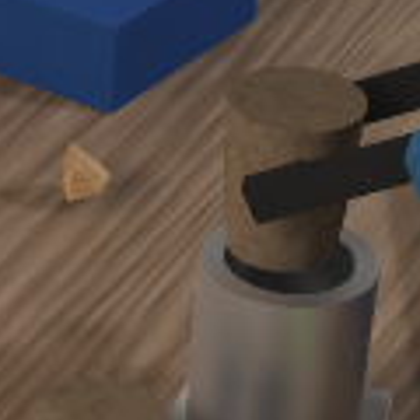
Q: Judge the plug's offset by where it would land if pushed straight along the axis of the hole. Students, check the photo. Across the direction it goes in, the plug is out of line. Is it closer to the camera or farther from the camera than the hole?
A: Farther
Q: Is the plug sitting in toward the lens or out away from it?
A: out
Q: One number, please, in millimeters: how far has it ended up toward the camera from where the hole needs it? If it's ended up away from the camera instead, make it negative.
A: -7 mm
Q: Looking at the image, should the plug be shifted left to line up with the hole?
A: No
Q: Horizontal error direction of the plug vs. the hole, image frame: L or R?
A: L
